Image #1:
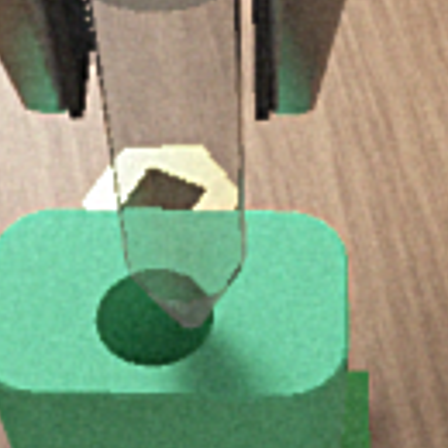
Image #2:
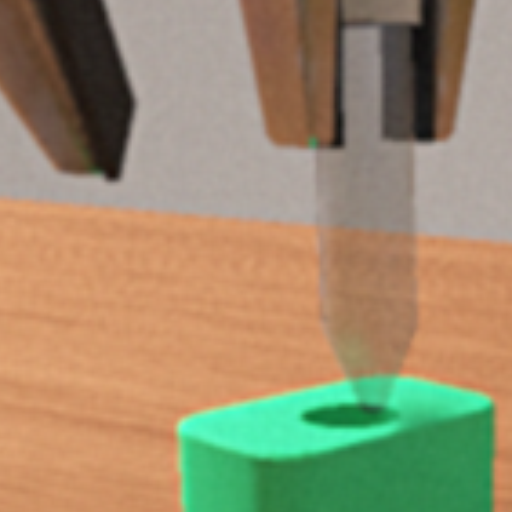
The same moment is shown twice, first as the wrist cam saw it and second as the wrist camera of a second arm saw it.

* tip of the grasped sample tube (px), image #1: [190, 316]
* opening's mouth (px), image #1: [154, 316]
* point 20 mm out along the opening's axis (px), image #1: [142, 234]
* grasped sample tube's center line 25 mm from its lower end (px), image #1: [181, 206]
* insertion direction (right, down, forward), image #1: [0.00, 0.52, 0.85]
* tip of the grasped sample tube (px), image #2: [372, 409]
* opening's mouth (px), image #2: [350, 415]
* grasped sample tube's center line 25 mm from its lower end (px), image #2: [368, 271]
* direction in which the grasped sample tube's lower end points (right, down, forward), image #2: [0.01, 0.97, 0.25]
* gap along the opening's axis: 0.2 mm
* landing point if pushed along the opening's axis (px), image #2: [372, 410]
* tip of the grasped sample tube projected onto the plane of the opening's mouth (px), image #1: [190, 317]
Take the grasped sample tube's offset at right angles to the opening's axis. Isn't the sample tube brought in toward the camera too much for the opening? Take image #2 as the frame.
No
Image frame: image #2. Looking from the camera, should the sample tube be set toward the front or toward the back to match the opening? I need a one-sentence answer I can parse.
It should be set toward the front.
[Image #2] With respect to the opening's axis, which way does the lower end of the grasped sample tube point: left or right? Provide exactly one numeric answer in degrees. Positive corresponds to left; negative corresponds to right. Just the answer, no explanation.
-1
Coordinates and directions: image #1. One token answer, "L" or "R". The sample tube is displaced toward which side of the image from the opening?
R
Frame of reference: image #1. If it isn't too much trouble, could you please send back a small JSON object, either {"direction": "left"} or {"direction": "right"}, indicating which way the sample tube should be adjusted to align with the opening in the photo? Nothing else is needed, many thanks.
{"direction": "left"}
